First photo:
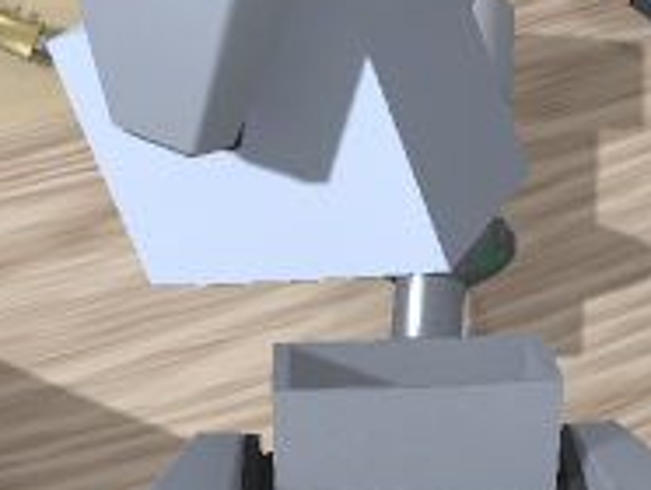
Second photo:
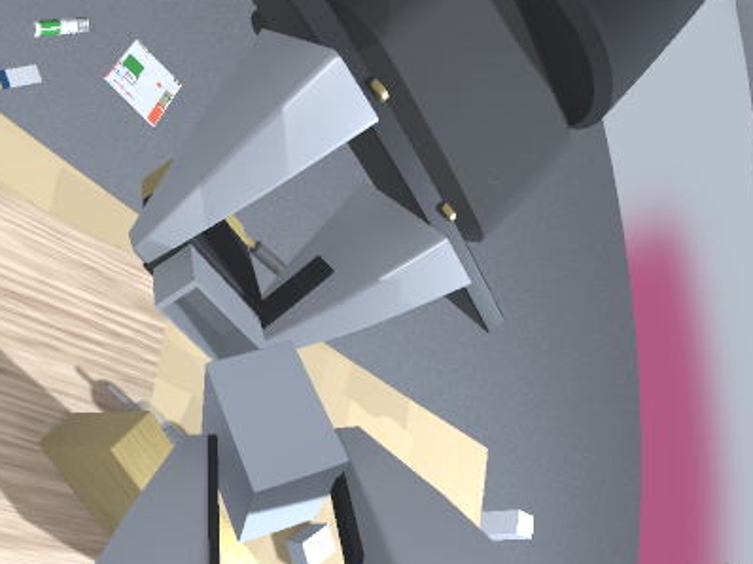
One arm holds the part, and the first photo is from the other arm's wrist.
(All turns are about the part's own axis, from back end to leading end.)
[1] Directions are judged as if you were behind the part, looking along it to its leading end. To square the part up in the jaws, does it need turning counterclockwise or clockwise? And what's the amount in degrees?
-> Counterclockwise, 4°
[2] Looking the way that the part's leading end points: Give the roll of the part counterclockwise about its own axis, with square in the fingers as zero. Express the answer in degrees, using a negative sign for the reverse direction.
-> -4
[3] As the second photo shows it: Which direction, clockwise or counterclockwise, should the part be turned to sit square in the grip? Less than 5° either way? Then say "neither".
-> neither
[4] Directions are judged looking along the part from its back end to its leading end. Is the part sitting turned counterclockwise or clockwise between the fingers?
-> Clockwise
